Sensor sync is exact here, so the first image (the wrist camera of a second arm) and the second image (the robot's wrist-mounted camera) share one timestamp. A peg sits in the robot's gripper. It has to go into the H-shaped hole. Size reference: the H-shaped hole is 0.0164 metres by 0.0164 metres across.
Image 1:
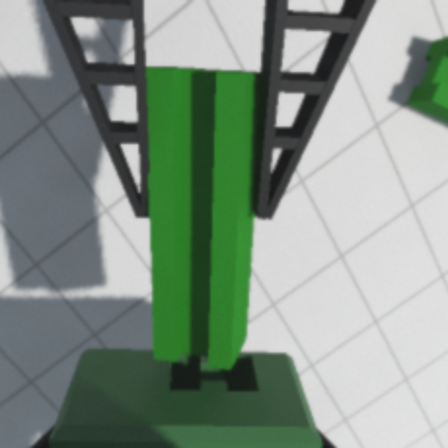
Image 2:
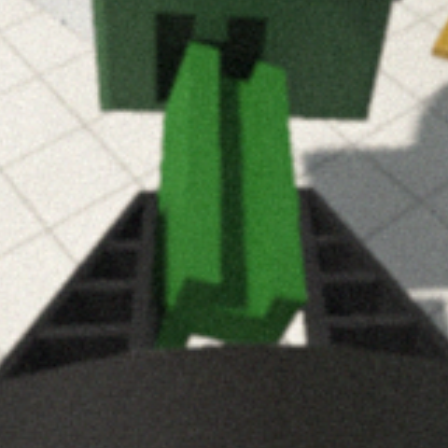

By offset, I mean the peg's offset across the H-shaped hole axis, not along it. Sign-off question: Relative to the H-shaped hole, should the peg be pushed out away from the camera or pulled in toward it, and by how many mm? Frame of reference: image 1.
In toward the camera, 3.4 mm
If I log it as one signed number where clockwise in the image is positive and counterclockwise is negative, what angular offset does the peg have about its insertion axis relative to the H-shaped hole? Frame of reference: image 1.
16.1°
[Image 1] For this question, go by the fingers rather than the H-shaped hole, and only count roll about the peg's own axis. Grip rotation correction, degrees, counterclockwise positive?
+20.2°
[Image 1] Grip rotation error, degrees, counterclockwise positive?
-20.2°
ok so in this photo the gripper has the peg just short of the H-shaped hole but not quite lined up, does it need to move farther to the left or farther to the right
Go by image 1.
farther to the right
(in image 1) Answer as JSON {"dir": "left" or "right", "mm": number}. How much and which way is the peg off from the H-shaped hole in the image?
{"dir": "left", "mm": 2.2}
